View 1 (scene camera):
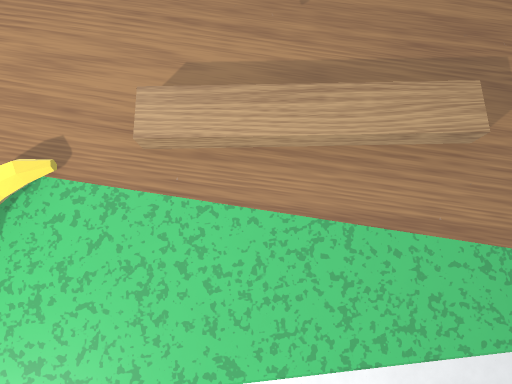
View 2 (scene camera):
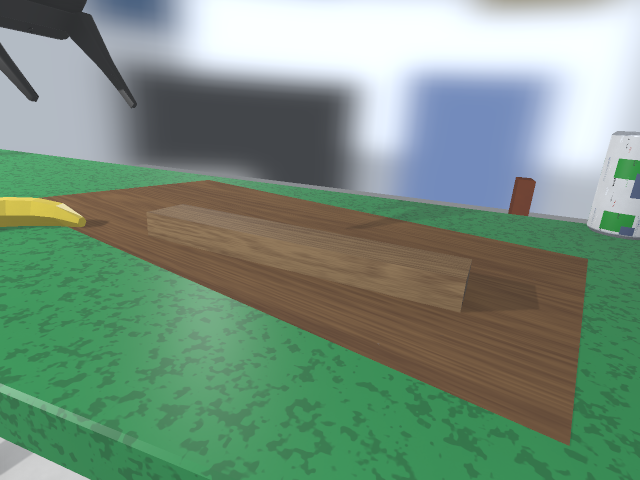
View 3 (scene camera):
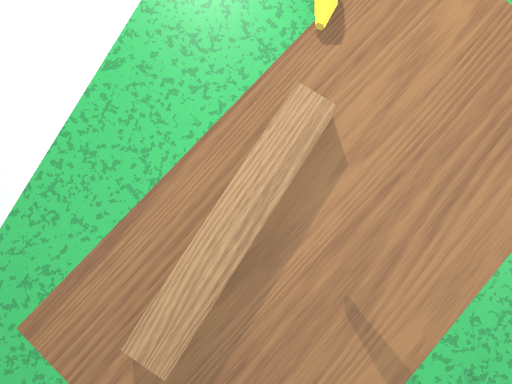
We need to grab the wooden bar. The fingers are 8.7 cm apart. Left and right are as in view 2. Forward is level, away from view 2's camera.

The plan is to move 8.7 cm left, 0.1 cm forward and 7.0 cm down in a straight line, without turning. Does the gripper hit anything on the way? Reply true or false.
false
